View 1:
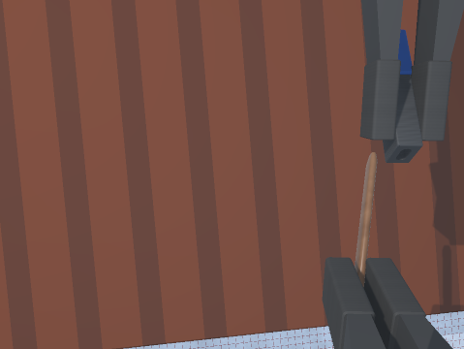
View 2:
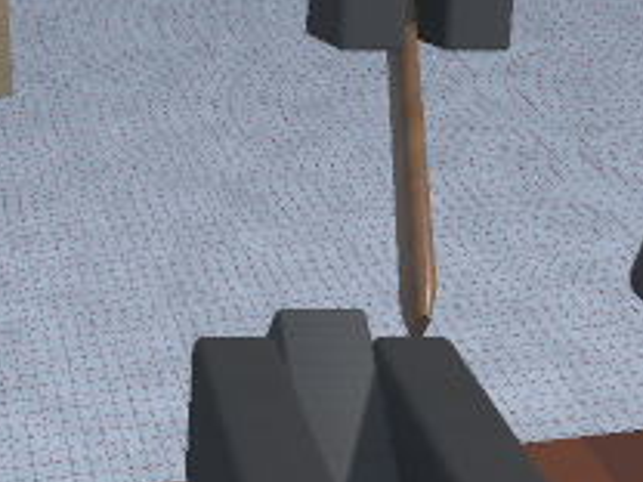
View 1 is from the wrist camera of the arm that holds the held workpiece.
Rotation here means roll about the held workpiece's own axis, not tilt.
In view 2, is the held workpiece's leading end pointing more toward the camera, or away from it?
toward
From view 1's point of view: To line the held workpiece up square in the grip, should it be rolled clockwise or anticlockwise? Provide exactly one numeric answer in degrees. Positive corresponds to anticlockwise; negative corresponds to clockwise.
-1
